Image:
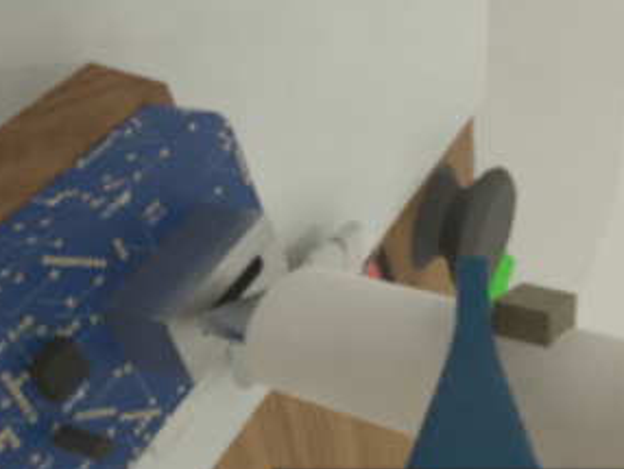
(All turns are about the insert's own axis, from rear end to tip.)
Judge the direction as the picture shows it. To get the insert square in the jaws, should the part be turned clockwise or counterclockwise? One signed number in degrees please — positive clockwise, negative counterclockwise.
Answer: -8
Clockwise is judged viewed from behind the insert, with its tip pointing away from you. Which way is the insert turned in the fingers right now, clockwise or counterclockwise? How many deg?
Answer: clockwise, 8°
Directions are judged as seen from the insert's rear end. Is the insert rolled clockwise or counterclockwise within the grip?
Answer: clockwise
